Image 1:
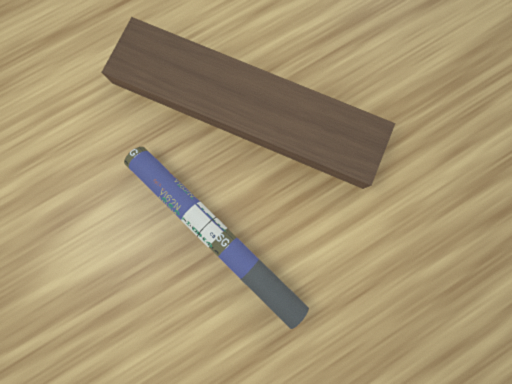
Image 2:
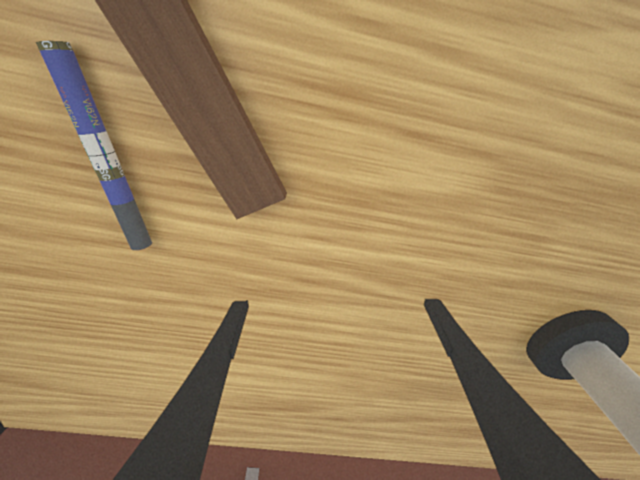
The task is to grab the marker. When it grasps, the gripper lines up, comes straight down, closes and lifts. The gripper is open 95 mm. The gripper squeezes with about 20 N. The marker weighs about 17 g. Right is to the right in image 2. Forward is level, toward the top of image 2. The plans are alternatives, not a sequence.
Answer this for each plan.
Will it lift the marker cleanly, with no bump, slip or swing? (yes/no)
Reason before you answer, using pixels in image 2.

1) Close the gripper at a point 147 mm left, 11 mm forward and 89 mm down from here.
Open fingertips: [84, 216] and [204, 215]
Their height above the table: 7 mm
Way in: clear.
The fingers overlap it by 9 mm from their tips.
Width at the pads: 16 mm
Once gripped, the pads press on it about 10° from head-on.
Weight: about 17 g
Center of mass: [105, 162], 43 mm horizontally from the middle of where it's gripped
The pads can hold that.
Answer: yes

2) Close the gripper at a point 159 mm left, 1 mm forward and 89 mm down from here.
Open fingertips: [73, 227] and [191, 226]
Their height above the table: 7 mm
Way in: clear.
The fingers overlap it by 9 mm from their tips.
Width at the pads: 15 mm
Once gripped, the pads press on it head-on.
Weight: about 17 g
Center of mass: [105, 162], 52 mm horizontally from the middle of where it's gripped
The pads can hold that.
Answer: yes
